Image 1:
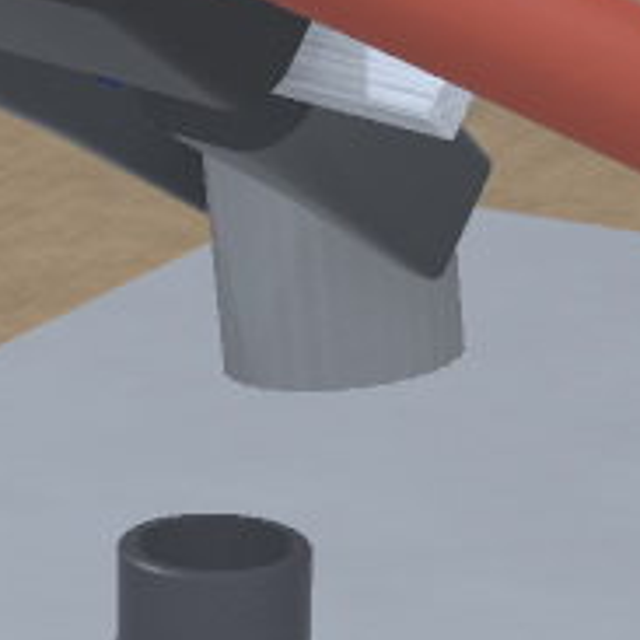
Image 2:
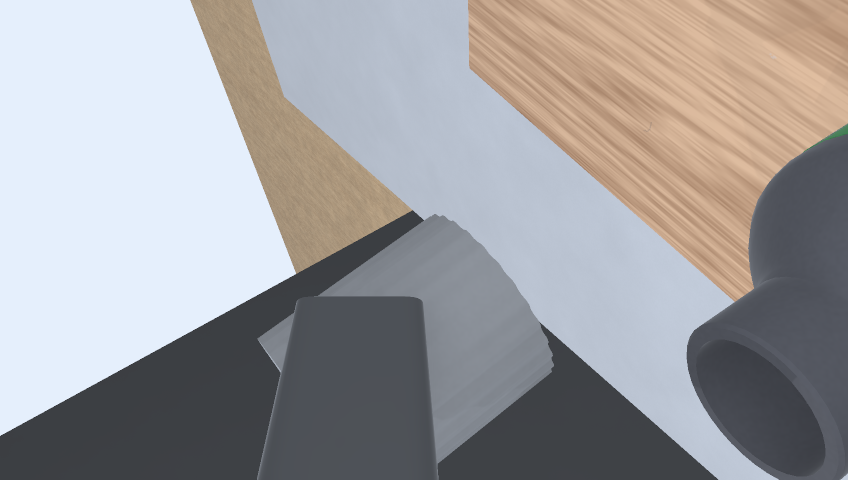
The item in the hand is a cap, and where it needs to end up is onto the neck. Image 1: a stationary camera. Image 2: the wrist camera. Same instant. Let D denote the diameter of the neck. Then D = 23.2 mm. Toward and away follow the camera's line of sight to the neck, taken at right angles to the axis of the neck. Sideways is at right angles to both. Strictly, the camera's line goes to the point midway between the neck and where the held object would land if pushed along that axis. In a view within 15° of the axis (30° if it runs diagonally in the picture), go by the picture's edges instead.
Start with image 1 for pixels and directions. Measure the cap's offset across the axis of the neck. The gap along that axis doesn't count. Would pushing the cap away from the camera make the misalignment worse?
Yes

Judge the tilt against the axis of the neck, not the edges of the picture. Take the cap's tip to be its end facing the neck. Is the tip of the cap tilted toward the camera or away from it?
toward

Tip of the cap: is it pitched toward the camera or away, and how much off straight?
Toward, 2°

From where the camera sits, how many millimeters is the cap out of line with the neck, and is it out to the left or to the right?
15.0 mm, to the right

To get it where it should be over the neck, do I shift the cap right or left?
left

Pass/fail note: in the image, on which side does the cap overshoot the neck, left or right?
Right

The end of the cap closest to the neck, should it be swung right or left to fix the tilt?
It should be swung left.
